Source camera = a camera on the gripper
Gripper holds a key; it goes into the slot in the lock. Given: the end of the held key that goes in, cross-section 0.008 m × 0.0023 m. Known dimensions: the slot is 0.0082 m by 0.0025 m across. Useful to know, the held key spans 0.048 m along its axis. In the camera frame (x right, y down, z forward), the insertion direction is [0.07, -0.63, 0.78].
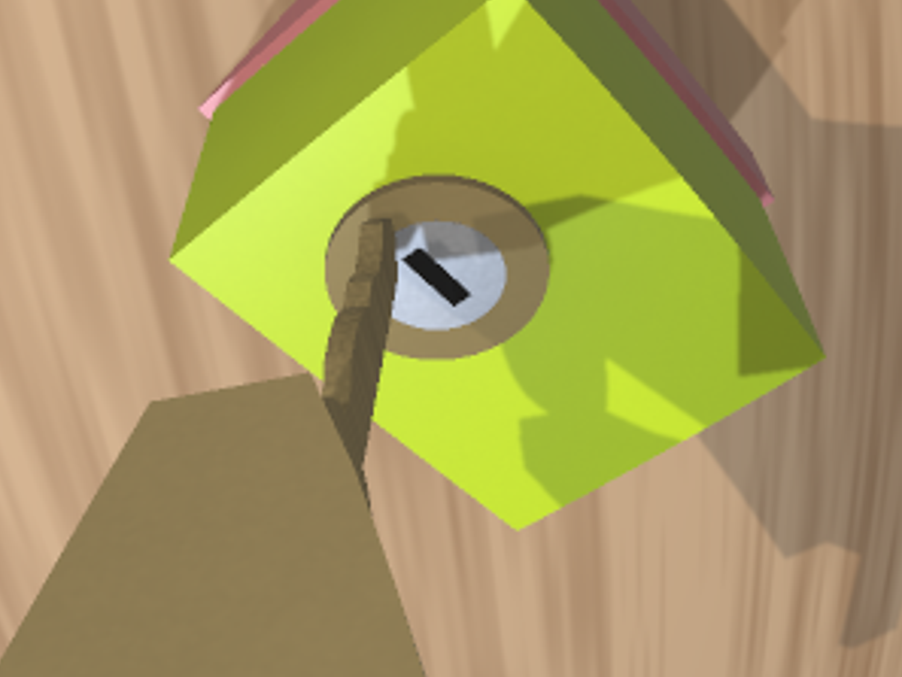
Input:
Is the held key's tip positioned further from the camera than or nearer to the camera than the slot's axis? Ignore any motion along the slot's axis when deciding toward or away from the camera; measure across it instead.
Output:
nearer
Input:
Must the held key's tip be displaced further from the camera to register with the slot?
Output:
yes
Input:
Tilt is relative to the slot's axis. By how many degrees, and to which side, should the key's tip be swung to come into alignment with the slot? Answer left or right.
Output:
6 degrees, left
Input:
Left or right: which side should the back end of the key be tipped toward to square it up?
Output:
Right
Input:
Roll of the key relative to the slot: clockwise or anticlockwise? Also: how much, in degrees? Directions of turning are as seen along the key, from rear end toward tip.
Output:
clockwise, 31°
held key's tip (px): (382, 229)
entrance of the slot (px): (437, 277)
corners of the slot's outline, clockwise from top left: (400, 259), (419, 246), (472, 294), (453, 306)
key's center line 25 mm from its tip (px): (342, 415)
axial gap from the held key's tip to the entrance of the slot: 0.3 mm
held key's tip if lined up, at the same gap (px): (437, 278)
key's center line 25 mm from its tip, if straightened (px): (373, 412)
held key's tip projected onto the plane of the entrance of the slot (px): (382, 227)
